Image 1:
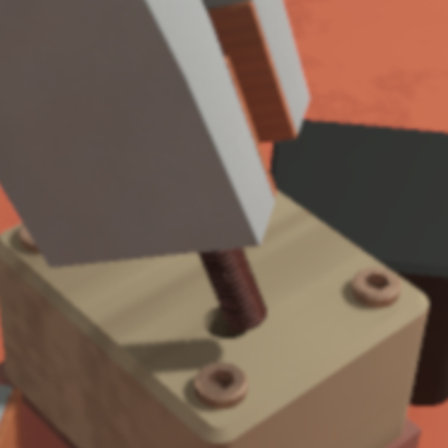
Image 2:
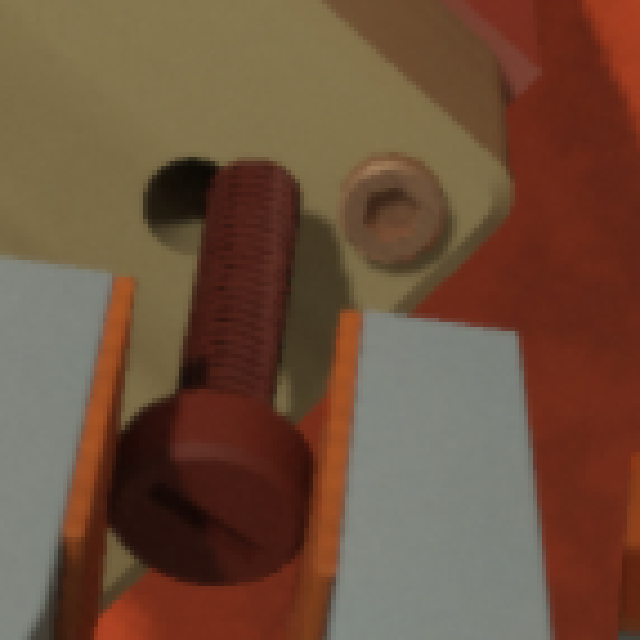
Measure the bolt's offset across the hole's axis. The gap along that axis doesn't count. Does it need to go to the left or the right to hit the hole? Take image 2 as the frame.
left
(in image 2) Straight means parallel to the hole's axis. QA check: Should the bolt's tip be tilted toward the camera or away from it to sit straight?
The tip should be tilted 21° away from the camera.
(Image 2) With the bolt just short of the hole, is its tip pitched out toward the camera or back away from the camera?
Out toward the camera
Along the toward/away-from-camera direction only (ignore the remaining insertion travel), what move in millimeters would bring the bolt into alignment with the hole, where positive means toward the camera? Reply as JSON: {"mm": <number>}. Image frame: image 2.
{"mm": -3.2}
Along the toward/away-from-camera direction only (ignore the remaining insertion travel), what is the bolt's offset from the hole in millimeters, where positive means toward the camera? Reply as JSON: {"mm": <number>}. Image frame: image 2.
{"mm": 3.2}
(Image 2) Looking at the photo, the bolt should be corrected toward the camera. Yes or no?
No
